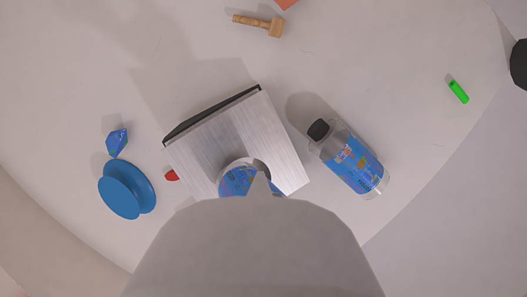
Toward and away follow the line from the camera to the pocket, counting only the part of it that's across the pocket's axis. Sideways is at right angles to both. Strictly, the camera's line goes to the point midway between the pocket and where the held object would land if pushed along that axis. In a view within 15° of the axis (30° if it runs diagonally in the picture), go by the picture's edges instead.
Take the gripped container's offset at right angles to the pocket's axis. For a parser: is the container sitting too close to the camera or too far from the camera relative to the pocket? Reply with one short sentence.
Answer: It is too close to the camera.
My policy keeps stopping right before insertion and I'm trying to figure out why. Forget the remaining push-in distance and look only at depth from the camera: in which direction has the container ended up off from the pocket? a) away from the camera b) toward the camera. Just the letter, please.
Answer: b
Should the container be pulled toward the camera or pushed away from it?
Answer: pushed
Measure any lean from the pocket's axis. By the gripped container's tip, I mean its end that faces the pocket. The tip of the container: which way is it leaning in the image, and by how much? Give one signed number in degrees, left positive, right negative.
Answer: 5°
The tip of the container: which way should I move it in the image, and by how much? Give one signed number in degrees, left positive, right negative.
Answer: -5°
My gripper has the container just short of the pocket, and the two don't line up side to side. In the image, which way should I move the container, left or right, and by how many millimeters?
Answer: Right, 8 mm
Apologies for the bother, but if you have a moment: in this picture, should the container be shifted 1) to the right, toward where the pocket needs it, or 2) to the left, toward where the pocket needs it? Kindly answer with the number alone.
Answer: 1
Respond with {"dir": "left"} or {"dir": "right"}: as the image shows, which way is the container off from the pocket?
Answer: {"dir": "left"}
